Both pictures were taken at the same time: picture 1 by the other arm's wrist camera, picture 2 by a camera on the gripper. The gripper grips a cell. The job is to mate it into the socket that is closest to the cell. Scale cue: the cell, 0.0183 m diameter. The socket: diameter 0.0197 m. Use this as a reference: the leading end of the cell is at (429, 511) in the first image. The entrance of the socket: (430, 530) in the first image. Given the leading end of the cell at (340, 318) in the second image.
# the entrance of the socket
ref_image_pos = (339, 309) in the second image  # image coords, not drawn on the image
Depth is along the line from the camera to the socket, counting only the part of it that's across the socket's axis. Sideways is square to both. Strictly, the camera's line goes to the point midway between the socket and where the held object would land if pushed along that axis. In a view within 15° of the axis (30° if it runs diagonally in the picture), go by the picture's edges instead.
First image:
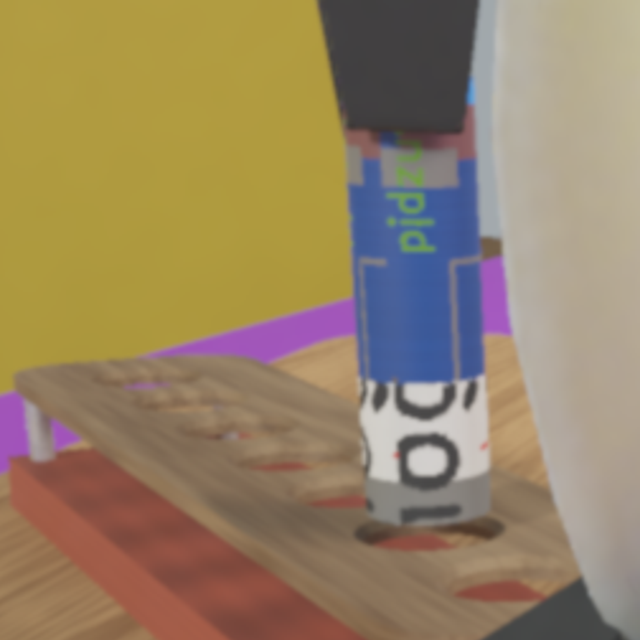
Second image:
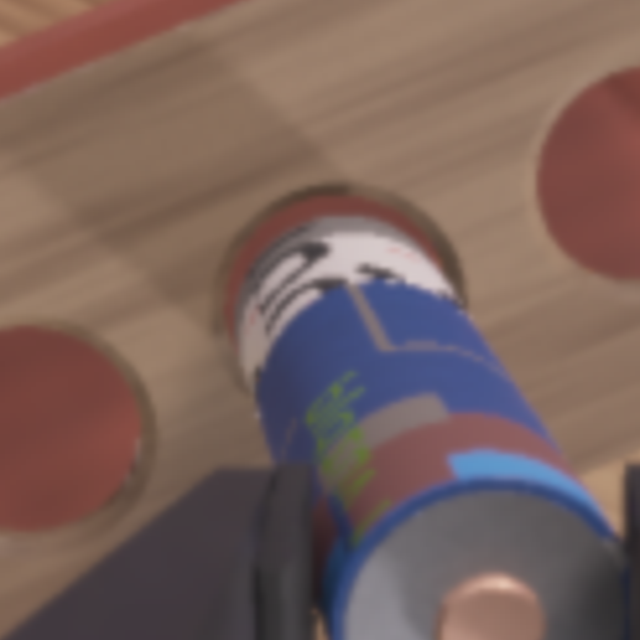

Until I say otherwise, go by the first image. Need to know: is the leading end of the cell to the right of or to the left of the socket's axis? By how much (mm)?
0.0 mm

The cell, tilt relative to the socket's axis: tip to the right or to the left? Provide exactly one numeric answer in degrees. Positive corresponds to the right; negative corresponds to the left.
0

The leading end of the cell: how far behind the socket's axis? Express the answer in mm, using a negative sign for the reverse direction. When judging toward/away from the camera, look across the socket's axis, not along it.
0.3
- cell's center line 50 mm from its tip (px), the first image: (413, 179)
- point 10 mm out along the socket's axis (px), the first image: (427, 467)
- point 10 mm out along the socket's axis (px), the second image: (355, 341)
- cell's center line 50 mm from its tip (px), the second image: (442, 530)
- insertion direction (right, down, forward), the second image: [-0.18, -0.34, 0.92]
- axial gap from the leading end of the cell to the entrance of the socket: 3.0 mm
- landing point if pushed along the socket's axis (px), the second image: (336, 309)
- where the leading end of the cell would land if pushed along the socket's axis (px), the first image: (430, 530)
